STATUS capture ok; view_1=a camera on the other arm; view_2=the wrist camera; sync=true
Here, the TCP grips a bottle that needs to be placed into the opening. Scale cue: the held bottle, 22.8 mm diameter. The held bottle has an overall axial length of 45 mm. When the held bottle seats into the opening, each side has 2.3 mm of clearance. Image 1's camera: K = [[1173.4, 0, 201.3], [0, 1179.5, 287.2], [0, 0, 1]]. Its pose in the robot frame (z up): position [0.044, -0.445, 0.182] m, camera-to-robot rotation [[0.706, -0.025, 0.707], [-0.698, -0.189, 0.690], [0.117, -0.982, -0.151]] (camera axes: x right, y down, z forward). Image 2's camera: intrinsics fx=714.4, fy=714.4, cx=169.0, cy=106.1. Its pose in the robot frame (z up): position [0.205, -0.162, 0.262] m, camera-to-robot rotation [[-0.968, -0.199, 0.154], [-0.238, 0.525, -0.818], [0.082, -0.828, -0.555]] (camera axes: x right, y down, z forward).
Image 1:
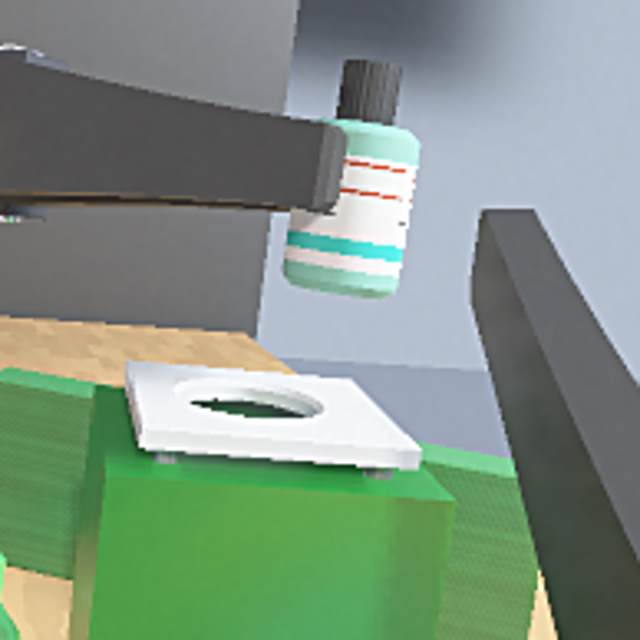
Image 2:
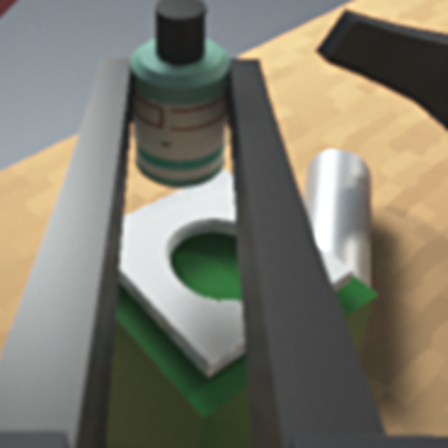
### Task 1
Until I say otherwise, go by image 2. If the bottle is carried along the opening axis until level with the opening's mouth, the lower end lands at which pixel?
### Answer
[172, 228]

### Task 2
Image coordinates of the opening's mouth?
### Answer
[221, 257]

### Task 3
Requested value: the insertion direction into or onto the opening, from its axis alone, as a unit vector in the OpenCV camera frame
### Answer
[-0.08, 0.83, 0.56]

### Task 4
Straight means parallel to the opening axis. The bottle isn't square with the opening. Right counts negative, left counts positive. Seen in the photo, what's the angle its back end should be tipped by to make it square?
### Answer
-4.9°

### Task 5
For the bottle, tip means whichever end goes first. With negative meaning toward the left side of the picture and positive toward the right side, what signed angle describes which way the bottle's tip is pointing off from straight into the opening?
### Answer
+4.9°

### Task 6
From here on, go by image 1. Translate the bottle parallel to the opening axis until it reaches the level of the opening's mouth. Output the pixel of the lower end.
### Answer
[322, 399]

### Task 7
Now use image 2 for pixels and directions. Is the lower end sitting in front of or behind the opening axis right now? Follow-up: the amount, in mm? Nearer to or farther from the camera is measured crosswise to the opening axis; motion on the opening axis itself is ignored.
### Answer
behind, 8 mm

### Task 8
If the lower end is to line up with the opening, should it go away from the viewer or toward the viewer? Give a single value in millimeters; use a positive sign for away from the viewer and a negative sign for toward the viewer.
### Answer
-8

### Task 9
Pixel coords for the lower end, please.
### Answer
[179, 164]

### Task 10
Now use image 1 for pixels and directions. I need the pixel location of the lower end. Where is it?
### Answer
[336, 291]

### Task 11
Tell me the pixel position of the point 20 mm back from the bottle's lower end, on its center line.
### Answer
[353, 190]

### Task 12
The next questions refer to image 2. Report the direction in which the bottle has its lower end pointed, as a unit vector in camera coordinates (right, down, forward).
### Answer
[0.01, 0.82, 0.57]

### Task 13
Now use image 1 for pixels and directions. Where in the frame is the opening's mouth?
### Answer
[249, 398]

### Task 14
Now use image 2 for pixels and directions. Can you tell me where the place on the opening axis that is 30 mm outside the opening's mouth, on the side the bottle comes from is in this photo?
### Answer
[237, 167]

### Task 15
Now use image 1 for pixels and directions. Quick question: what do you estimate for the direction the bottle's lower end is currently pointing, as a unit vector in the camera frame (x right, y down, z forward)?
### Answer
[-0.15, 0.99, 0.07]

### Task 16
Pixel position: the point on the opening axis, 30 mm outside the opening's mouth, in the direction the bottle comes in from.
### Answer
[268, 245]

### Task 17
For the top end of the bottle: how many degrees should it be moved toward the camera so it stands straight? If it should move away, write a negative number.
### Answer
+4.8°
